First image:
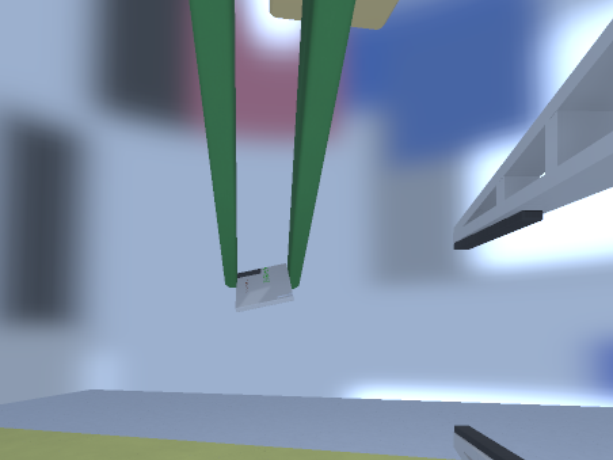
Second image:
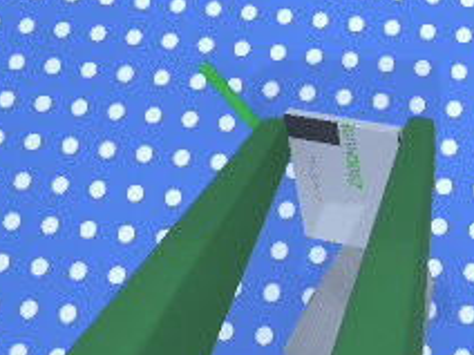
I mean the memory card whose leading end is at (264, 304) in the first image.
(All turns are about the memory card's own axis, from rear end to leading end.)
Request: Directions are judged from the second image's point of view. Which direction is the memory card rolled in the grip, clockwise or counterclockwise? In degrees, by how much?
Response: clockwise, 14.4 deg
